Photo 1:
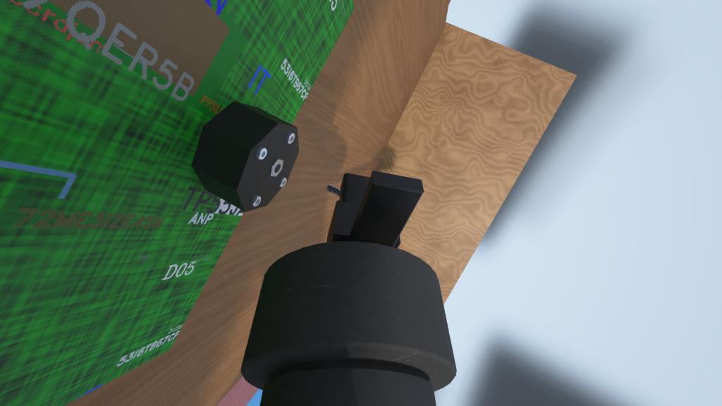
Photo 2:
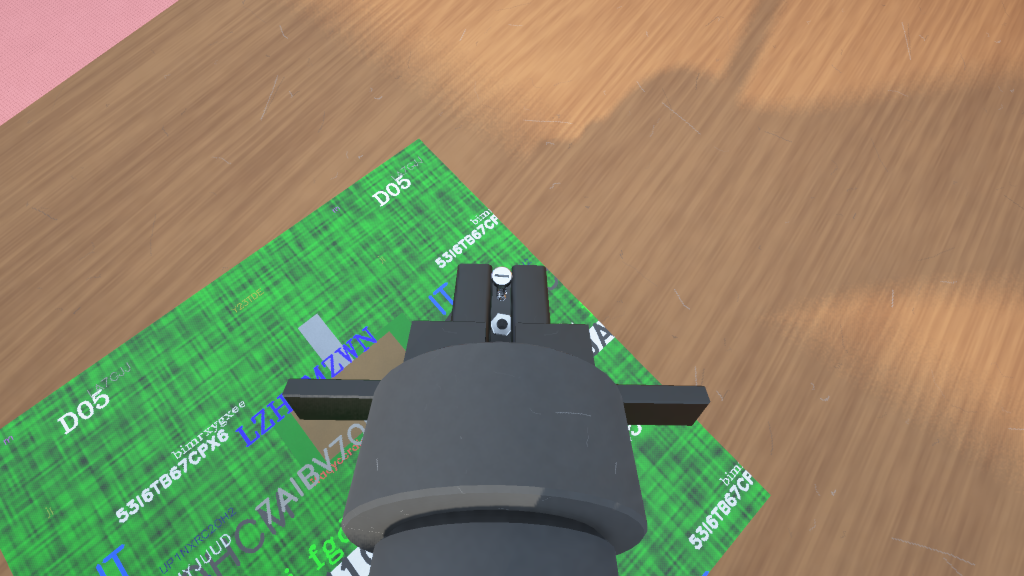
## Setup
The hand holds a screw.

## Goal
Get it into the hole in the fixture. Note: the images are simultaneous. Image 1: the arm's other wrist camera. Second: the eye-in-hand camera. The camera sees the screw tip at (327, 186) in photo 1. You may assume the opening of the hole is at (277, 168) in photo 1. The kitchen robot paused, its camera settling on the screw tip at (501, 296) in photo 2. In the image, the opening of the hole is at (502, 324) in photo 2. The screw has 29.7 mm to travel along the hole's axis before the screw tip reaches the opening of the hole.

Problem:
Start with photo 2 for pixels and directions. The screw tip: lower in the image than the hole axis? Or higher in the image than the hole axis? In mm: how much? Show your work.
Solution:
Tip at (501, 296), hole at (502, 324)
Gap along the axis ≈ 29.7 mm
Pushed straight in, it lands at (500, 314)
Its miss has a component of 9.7 px up in the image
Scale that way ≈ 2.0 px/mm
Offset = 9.7 / 2.0 = 4.8 mm
Answer: 4.8 mm higher
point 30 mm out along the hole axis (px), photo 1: (323, 192)
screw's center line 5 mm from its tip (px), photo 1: (335, 191)
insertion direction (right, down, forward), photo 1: [-0.88, -0.46, 0.14]
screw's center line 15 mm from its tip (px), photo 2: (501, 285)
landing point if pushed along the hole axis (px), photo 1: (282, 163)
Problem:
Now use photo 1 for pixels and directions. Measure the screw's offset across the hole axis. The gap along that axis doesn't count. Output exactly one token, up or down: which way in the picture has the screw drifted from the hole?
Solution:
up
